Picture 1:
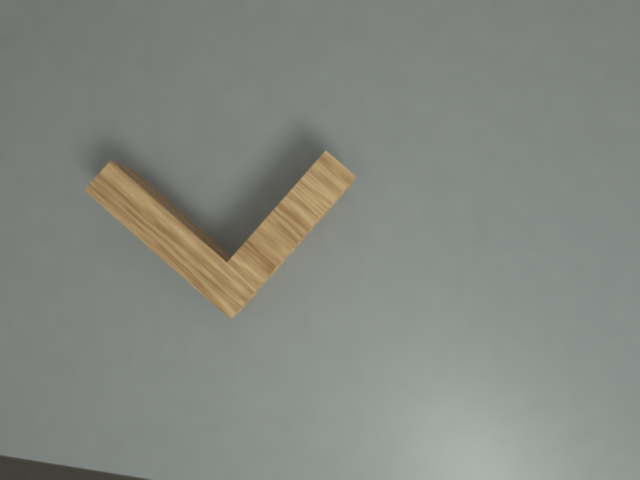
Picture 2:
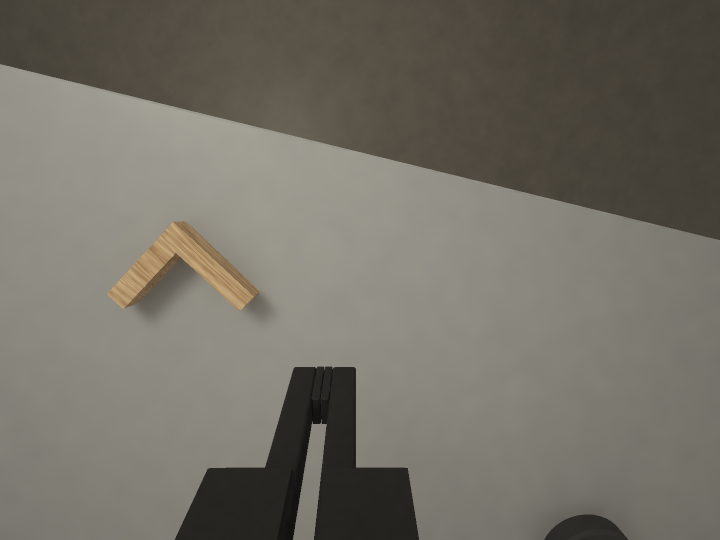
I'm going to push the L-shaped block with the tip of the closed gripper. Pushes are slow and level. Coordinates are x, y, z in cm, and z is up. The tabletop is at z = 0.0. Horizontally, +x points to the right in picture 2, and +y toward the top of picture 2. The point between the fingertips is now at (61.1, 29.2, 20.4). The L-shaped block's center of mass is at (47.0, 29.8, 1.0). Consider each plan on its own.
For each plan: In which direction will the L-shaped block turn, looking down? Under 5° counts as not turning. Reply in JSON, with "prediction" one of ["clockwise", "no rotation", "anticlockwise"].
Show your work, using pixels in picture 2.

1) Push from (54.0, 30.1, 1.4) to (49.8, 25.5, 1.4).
Center of mass: (184, 268)
Path: (263, 265) to (217, 317)
Looking along the push, its line passes 5.0 cm left of the center of mass.
Pushing on the left turns it clockwise.
Answer: {"prediction": "clockwise"}

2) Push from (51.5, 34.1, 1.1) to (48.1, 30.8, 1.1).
Center of mass: (184, 268)
Path: (232, 218) to (196, 257)
Looking along the push, its line passes 0.1 cm left of the center of mass.
That leaves almost no lever to turn it.
Answer: {"prediction": "no rotation"}

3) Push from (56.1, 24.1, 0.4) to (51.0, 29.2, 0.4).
Center of mass: (184, 268)
Path: (291, 328) to (233, 273)
Looking along the push, its line passes 2.4 cm right of the center of mass.
Pushing on the right turns it counterclockwise.
Answer: {"prediction": "anticlockwise"}

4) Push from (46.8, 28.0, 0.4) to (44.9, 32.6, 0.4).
Center of mass: (184, 268)
Path: (187, 287) to (161, 235)
Looking along the push, its line passes 0.8 cm left of the center of mass.
Pushing on the left turns it clockwise.
Answer: {"prediction": "clockwise"}

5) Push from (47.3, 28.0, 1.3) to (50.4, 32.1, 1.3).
Center of mass: (184, 268)
Path: (187, 289) to (220, 241)
Looking along the push, its line passes 1.3 cm right of the center of mass.
Pushing on the right turns it counterclockwise.
Answer: {"prediction": "anticlockwise"}

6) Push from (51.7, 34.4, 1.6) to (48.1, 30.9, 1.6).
Center of mass: (184, 268)
Path: (232, 215) to (193, 257)
The line of the push goes through the center of mass.
That leaves almost no lever to turn it.
Answer: {"prediction": "no rotation"}
